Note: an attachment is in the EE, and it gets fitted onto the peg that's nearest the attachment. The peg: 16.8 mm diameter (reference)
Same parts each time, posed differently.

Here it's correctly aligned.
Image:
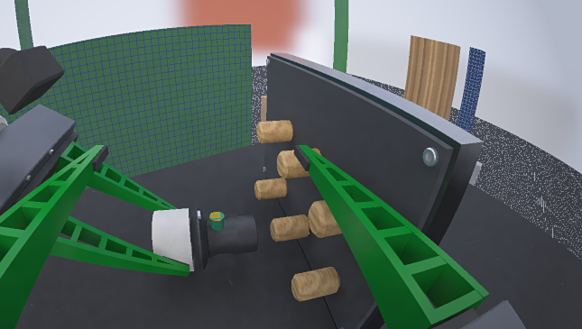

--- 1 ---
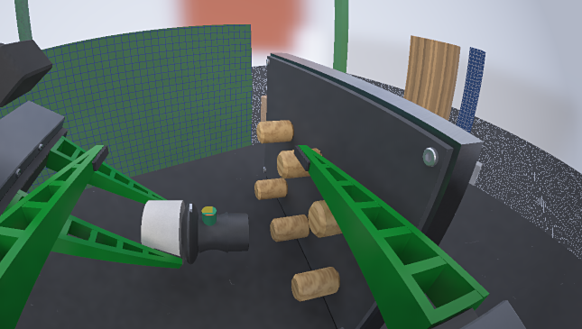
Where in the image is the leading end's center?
[247, 232]

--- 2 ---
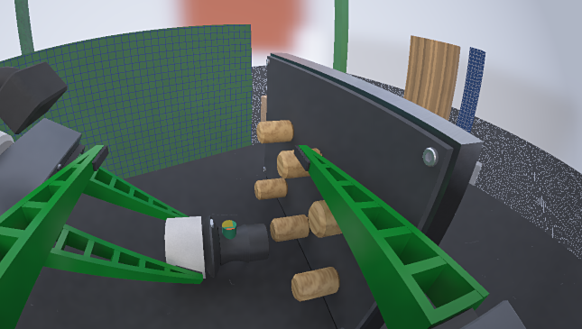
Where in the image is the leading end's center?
[264, 241]

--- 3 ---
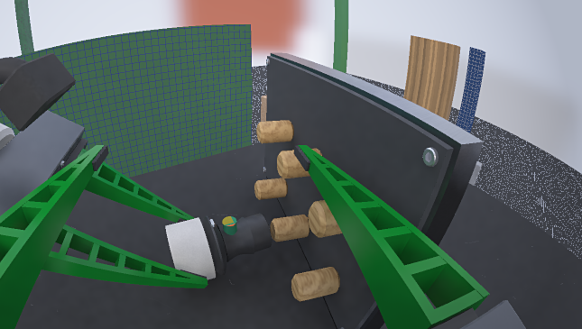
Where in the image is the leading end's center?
[264, 230]

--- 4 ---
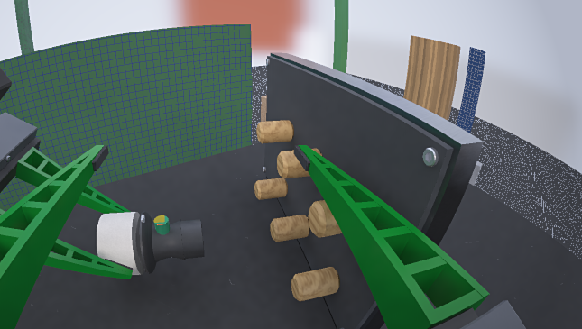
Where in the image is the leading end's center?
[202, 238]

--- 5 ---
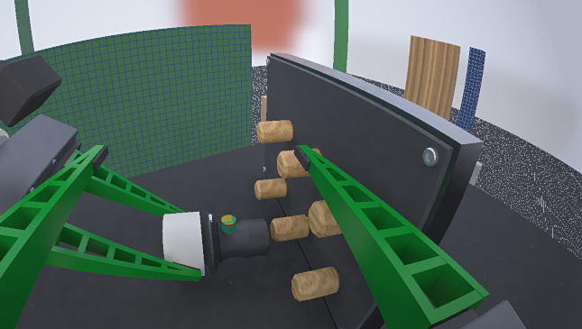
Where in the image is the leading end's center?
[264, 236]
